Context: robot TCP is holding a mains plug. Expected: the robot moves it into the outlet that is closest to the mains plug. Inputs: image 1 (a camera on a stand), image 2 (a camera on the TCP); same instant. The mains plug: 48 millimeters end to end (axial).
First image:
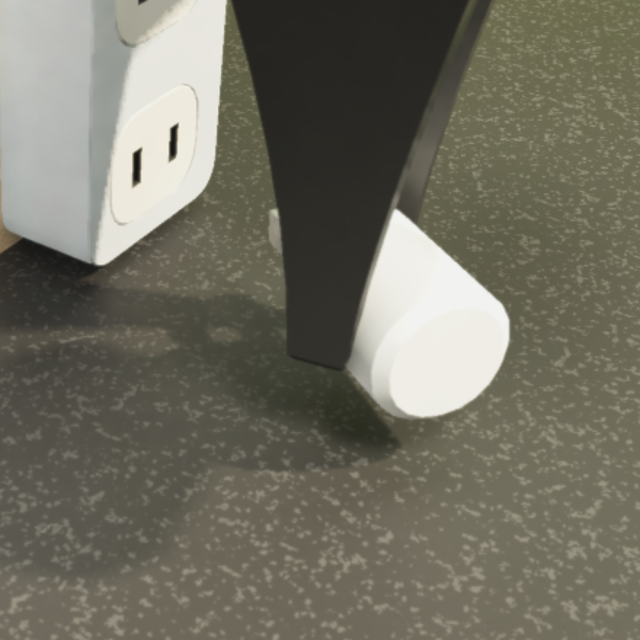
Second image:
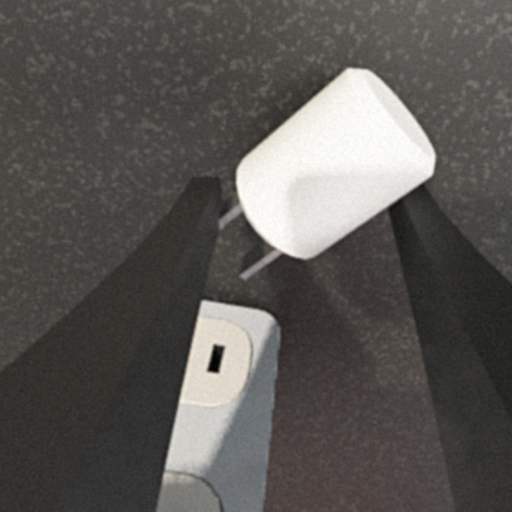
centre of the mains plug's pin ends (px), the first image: [305, 217]
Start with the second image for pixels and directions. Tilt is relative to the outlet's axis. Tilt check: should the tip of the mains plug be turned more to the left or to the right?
right
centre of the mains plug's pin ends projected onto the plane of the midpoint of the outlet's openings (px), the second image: [205, 357]
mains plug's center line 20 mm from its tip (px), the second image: [287, 199]
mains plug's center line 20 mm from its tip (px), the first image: [359, 272]
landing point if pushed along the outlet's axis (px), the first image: [144, 162]
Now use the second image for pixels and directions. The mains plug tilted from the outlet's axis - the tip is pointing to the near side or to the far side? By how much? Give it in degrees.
far side, 7°
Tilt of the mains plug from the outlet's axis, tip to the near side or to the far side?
far side
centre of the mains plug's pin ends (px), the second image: [221, 251]
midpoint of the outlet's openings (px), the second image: [190, 354]
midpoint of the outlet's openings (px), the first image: [155, 155]
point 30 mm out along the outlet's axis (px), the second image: [201, 264]
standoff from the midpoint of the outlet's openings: 34.5 mm
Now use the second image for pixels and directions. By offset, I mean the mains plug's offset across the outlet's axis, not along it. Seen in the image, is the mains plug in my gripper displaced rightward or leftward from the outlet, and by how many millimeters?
Rightward, 3.7 mm
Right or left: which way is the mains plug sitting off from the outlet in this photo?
right
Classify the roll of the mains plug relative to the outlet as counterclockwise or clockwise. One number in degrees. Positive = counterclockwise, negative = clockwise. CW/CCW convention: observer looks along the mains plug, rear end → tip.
2
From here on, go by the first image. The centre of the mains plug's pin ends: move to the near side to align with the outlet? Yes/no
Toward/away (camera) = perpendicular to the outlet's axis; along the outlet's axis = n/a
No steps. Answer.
no
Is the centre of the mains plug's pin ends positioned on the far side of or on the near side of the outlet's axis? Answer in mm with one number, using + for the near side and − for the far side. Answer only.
3.2
